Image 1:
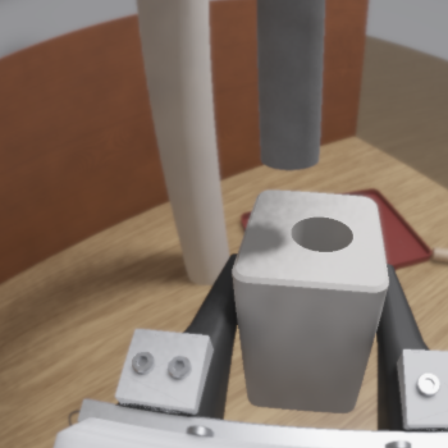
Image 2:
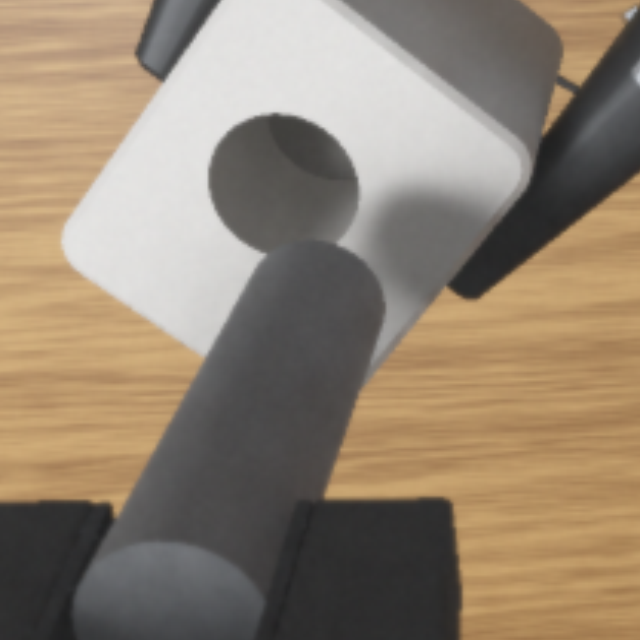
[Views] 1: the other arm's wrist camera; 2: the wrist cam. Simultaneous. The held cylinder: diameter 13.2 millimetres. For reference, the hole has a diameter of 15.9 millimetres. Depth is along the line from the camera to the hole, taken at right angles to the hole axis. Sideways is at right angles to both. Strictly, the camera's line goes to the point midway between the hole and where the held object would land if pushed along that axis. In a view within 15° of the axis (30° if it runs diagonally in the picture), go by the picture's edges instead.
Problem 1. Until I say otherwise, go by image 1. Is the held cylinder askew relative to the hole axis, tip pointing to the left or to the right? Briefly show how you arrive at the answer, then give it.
Tip at (290, 158)
30 mm back along its center line: (290, 25)
If it were straight, that would be at (294, 25)
The difference has a component of 4.3 px to the left
At about 5.13 px/mm, that's 4.3 / 5.13 = 0.8 mm
Its back end leans asin(0.8 / 30) = 2° that way, so its tip points to the right
So: Right
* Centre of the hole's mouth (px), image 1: (322, 233)
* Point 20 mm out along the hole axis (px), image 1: (328, 160)
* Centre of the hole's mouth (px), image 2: (283, 187)
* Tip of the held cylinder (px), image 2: (316, 304)
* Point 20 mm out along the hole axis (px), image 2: (239, 251)
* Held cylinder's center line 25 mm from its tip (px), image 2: (265, 418)
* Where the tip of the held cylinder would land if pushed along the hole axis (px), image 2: (352, 235)
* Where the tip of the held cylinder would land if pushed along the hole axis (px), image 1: (288, 231)
